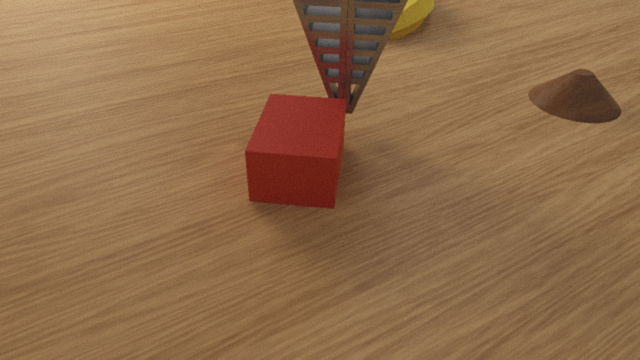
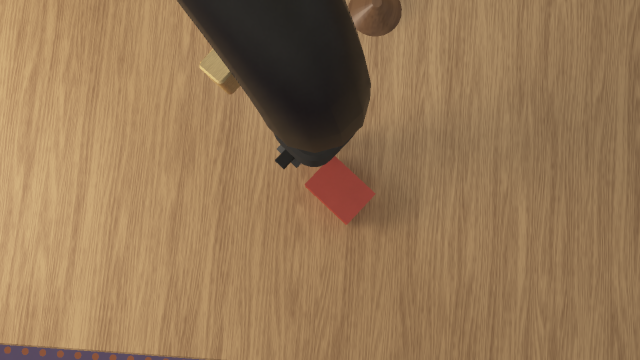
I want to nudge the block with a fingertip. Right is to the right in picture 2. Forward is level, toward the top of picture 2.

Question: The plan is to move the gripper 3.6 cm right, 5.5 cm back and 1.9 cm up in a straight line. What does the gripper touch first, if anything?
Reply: The block
